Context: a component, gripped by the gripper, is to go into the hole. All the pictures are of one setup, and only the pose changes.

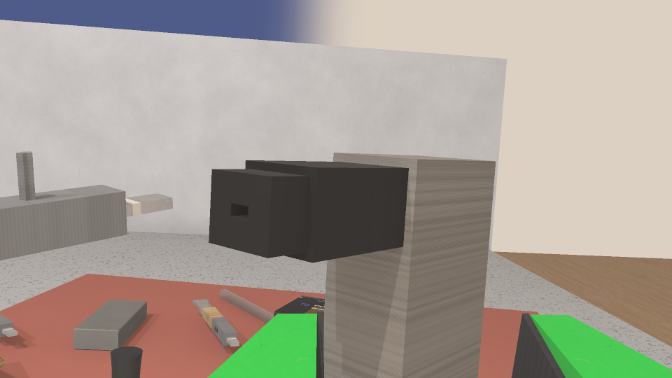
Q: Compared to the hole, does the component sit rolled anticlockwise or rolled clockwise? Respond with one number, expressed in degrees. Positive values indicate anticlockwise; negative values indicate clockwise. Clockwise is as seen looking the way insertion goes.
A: -3
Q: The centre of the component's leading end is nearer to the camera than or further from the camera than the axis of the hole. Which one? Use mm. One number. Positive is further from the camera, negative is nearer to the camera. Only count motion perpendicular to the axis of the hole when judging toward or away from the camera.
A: -0.9
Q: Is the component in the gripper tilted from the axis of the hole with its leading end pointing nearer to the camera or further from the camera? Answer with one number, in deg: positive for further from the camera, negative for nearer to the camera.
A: 0
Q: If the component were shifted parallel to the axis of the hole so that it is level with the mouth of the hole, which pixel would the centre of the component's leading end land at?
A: x=240, y=197
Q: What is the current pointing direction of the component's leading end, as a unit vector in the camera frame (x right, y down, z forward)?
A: [0.64, -0.13, 0.75]
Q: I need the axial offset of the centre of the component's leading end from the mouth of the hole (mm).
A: 18.4 mm

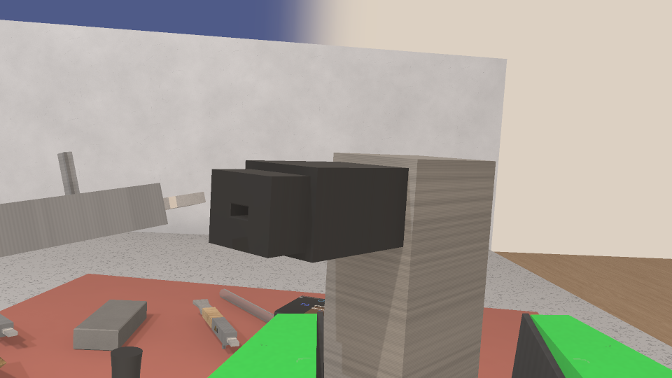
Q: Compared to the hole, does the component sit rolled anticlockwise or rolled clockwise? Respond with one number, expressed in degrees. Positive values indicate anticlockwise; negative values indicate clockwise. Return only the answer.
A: 14
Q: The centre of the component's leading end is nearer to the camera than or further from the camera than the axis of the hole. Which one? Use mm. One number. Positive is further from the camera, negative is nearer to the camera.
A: -0.4
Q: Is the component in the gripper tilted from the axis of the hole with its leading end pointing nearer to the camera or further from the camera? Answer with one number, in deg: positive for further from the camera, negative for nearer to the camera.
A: 1
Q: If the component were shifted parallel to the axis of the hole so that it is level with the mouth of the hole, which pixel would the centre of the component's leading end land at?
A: x=239, y=196
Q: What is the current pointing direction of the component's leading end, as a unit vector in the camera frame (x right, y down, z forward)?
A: [0.63, -0.12, 0.76]
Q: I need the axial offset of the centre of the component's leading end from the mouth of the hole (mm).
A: 10.7 mm

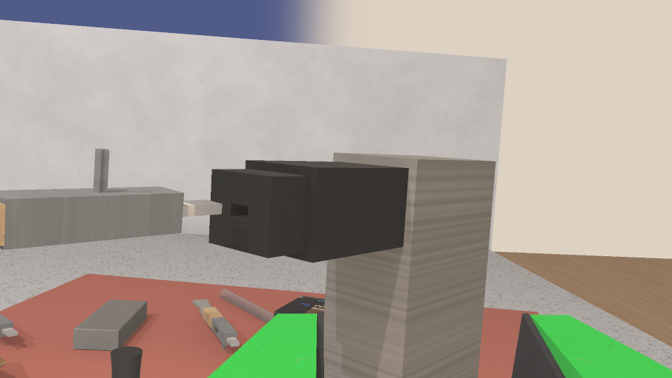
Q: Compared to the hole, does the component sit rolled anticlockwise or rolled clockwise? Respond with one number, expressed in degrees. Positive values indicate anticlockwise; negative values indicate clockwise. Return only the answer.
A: -3
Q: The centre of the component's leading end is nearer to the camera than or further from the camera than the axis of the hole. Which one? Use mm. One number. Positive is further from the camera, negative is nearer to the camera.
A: -0.3
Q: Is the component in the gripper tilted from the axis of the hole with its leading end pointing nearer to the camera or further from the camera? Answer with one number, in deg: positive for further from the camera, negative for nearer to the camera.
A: 0
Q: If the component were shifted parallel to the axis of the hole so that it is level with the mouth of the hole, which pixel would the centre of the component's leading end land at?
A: x=238, y=205
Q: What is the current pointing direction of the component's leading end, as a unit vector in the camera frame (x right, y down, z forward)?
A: [0.65, -0.02, 0.76]
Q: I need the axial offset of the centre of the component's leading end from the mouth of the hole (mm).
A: 6.4 mm

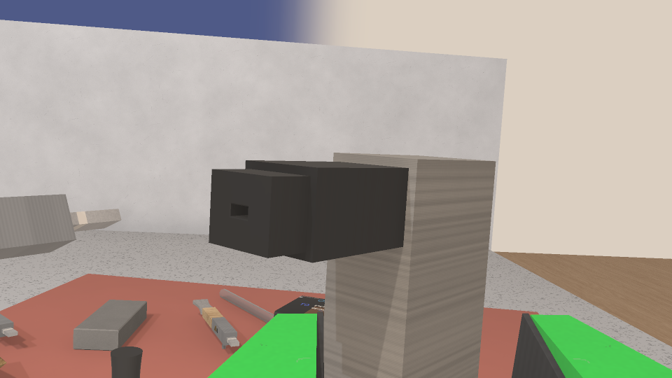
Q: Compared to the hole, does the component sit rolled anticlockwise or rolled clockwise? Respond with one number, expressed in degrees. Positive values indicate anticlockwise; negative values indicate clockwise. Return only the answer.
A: 24
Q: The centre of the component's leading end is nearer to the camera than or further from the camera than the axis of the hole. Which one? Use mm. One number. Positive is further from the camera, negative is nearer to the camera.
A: 1.4
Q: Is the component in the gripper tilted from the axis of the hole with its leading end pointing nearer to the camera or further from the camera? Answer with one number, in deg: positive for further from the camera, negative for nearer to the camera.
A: 8
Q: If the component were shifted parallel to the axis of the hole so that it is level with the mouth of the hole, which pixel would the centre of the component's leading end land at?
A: x=234, y=210
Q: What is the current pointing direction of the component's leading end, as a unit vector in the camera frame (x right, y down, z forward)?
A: [0.54, -0.04, 0.84]
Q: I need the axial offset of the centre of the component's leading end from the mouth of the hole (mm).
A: 28.0 mm

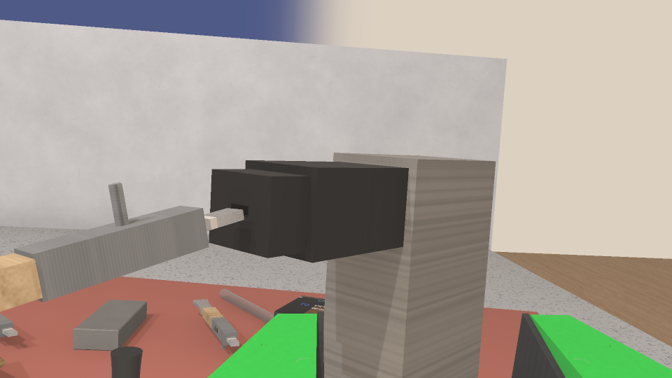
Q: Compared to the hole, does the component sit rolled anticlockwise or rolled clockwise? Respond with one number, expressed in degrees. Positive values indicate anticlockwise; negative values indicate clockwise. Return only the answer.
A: 4
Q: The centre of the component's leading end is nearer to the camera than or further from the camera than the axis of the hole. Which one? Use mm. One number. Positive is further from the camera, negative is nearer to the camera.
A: -2.7
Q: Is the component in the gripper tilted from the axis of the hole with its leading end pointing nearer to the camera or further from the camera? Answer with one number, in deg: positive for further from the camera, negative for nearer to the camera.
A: -3
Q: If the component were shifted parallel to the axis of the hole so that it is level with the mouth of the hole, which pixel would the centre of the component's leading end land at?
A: x=246, y=212
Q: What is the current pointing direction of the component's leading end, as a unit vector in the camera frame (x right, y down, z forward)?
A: [0.67, -0.20, 0.72]
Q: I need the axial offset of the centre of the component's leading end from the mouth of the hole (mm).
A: 2.9 mm

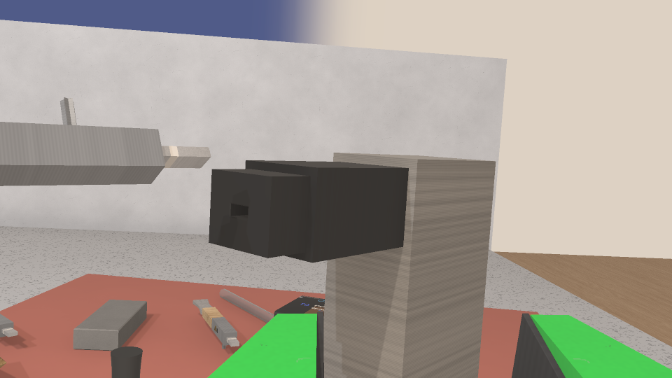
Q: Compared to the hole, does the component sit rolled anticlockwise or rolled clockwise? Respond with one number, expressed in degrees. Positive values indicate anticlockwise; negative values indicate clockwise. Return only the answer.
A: 30
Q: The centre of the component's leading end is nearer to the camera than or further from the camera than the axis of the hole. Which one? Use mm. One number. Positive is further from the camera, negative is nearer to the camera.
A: -1.2
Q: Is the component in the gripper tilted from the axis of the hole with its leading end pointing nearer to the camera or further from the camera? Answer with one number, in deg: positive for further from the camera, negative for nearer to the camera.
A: -11
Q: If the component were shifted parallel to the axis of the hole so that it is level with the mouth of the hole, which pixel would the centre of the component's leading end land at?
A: x=240, y=158
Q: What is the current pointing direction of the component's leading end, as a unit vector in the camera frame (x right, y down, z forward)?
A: [0.79, -0.02, 0.62]
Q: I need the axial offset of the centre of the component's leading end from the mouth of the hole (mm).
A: 9.2 mm

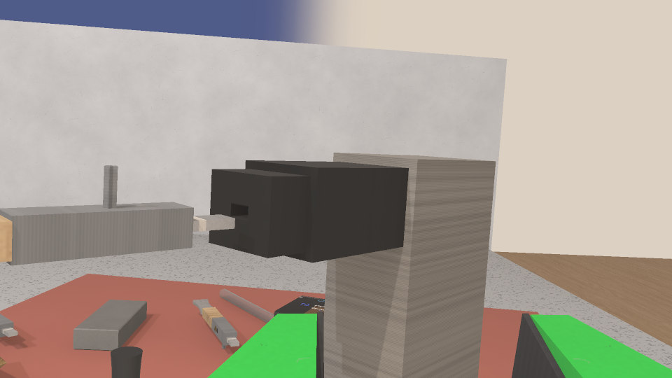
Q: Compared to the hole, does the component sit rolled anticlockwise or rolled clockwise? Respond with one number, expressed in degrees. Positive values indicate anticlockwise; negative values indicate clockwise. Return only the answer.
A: -1
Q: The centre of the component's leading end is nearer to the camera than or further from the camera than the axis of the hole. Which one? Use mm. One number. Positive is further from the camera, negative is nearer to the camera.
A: -2.2
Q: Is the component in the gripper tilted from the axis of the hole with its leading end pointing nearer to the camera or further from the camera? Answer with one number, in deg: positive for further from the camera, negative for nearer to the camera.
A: -5
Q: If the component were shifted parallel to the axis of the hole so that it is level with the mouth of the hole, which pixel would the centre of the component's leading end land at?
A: x=245, y=219
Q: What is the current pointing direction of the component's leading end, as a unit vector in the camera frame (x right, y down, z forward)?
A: [0.72, -0.02, 0.69]
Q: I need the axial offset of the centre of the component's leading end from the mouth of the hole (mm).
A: 4.7 mm

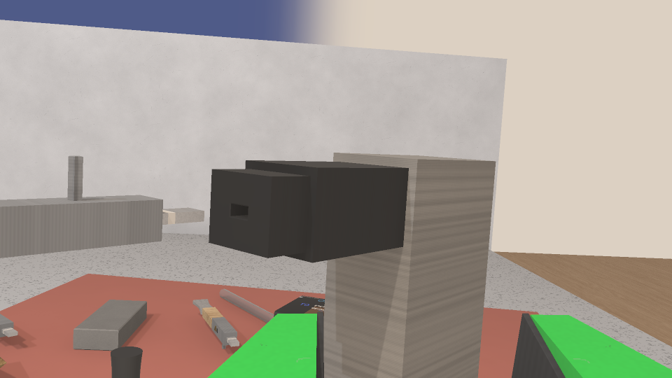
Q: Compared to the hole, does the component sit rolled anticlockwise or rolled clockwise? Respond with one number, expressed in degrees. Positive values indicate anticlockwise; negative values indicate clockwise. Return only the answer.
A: 0
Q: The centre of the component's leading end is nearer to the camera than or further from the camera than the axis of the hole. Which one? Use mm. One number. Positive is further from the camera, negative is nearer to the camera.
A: 0.0
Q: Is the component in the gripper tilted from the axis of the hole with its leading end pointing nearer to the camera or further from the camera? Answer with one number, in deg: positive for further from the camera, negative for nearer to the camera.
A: 0
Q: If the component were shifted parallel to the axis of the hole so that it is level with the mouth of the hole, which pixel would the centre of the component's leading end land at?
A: x=238, y=211
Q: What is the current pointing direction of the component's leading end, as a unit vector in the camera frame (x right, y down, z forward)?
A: [0.65, -0.02, 0.76]
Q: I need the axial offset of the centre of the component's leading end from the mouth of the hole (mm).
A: 10.7 mm
